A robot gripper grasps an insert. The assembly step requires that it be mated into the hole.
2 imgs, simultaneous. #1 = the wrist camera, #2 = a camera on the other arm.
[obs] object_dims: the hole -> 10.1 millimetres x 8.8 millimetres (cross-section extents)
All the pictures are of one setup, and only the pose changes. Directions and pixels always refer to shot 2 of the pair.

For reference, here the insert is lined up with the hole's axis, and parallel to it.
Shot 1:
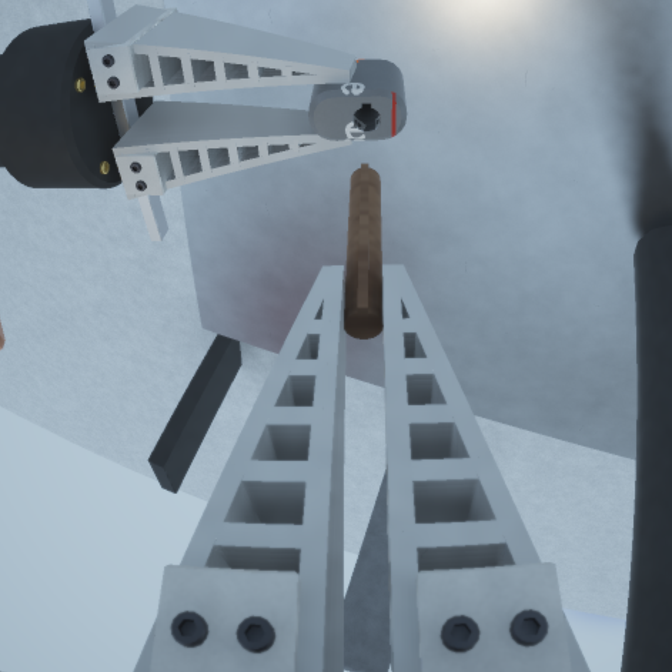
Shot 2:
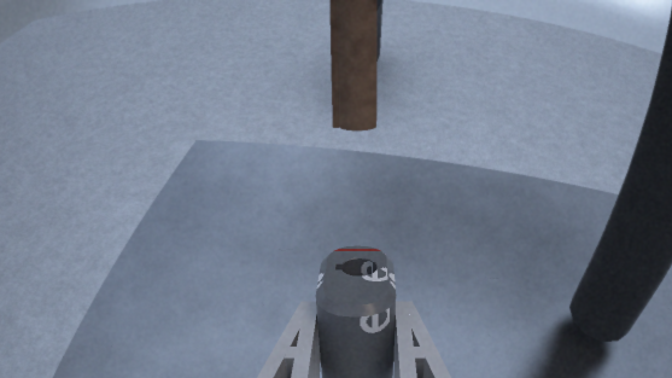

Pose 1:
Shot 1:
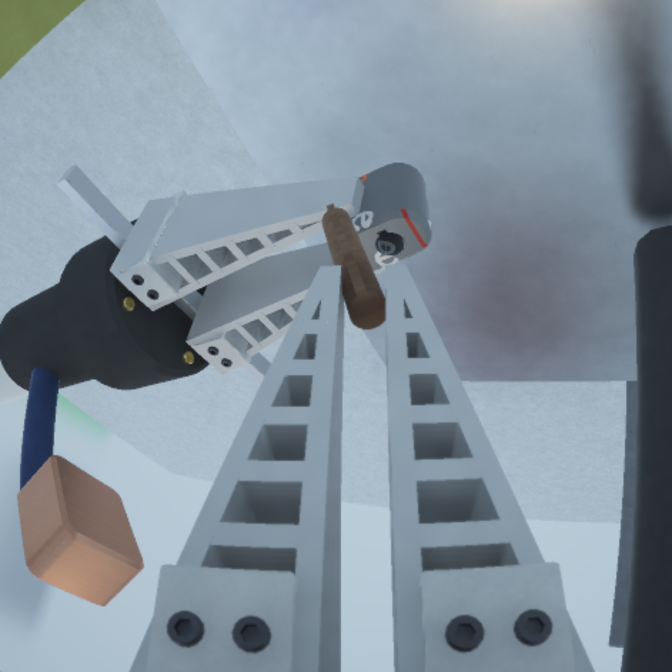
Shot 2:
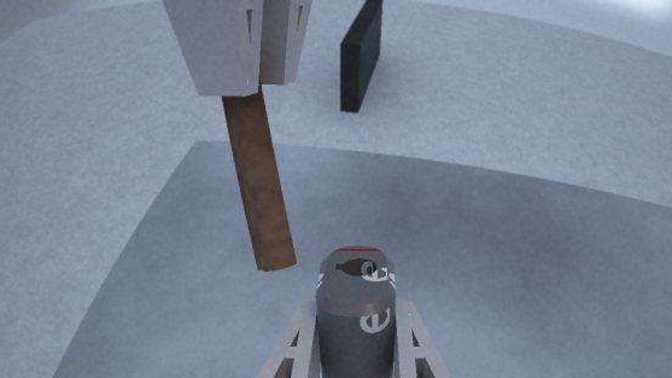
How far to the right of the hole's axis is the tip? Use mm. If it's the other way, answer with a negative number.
-19.0

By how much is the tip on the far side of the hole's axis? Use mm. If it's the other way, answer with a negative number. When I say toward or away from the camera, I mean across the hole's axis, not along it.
-5.6

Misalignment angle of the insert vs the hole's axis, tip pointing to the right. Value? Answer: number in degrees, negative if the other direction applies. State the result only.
+8
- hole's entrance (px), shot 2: (359, 266)
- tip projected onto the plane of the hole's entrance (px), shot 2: (281, 283)
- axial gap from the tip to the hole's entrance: 4.7 mm

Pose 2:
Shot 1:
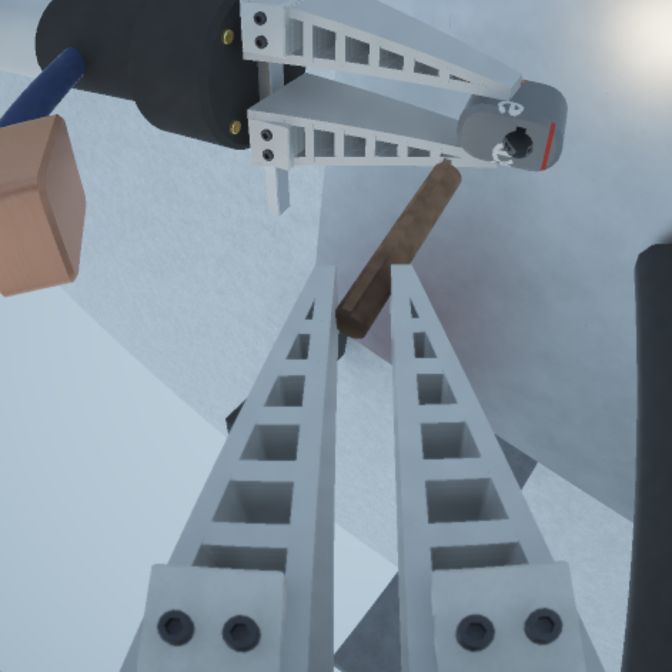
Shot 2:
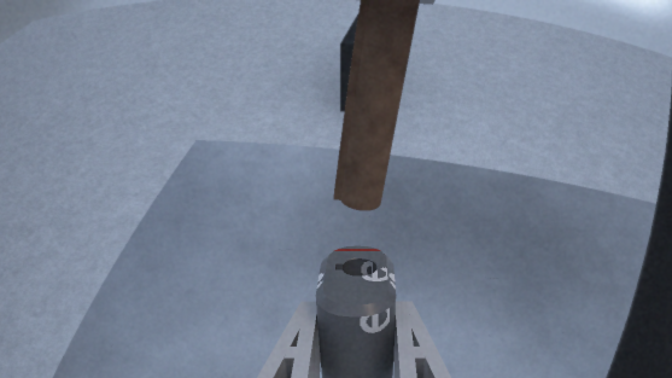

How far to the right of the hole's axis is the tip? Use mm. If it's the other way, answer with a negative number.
+0.5

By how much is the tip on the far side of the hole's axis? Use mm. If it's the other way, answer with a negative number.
-15.5

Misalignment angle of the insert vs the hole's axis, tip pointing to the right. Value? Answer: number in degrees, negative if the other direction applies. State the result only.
-8
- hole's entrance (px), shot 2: (359, 266)
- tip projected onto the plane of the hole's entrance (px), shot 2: (361, 301)
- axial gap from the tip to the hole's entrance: 24.2 mm

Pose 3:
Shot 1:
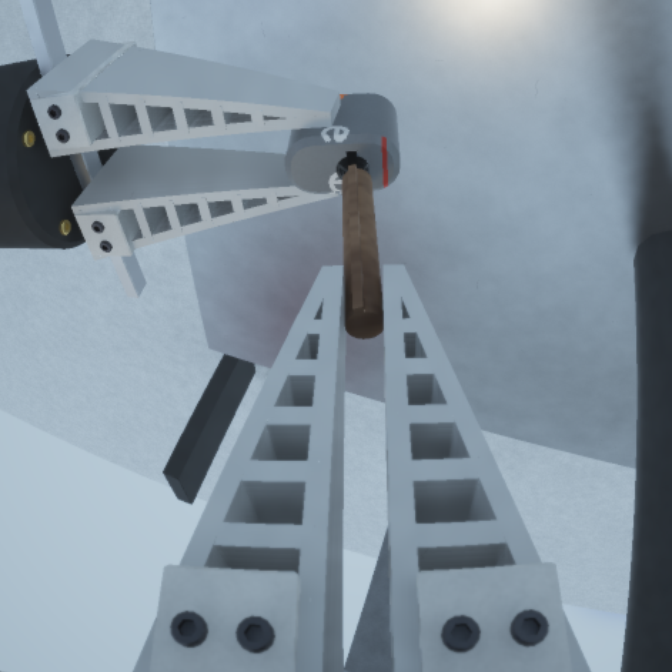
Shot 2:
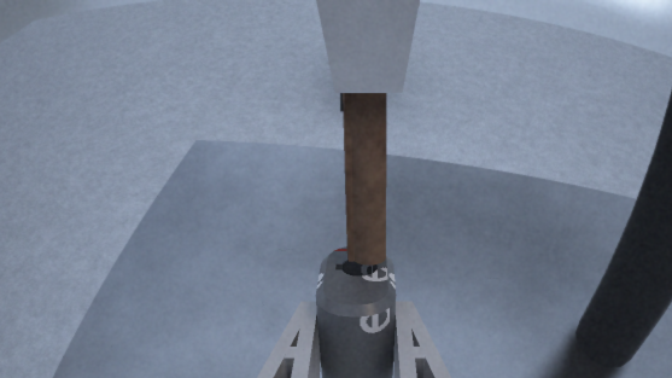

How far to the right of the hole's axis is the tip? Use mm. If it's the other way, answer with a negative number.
+2.5

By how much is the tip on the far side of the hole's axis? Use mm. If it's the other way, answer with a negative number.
+0.9

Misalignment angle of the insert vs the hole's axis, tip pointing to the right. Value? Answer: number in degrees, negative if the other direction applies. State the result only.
0
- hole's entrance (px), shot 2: (359, 266)
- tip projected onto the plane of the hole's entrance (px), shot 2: (369, 264)
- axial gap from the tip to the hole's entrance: 2.0 mm
